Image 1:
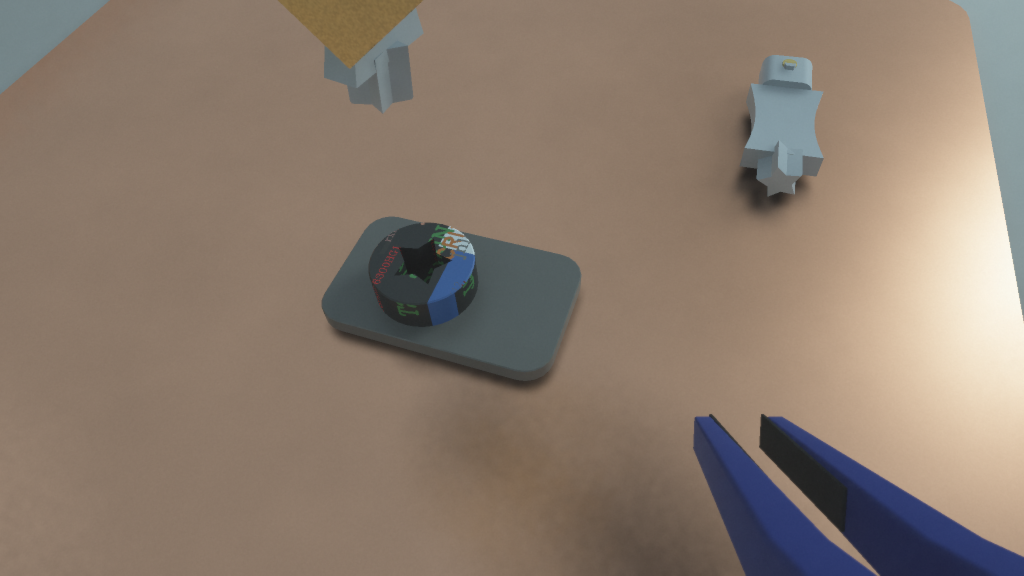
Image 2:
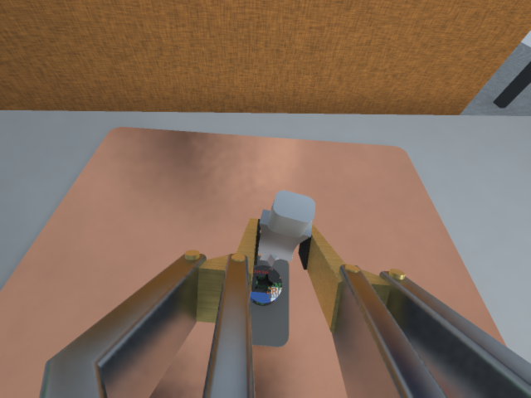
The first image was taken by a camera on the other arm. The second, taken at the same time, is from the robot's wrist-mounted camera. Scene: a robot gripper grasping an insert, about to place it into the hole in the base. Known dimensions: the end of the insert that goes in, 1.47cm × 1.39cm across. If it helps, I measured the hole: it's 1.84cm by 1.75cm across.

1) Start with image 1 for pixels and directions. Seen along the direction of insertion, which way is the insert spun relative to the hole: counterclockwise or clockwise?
It's spun clockwise.
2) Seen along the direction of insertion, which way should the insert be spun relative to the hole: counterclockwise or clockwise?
It should be spun counterclockwise.
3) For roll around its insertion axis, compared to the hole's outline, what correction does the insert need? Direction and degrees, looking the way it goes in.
Counterclockwise 7.9°
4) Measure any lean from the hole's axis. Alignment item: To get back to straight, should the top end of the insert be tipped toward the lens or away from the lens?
The top end should be tipped 2.9° toward the lens.
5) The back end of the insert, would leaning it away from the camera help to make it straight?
No
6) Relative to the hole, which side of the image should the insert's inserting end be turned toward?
Right
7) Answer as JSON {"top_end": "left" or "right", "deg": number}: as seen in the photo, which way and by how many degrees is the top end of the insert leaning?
{"top_end": "right", "deg": 4.7}
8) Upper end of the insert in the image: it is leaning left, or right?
right
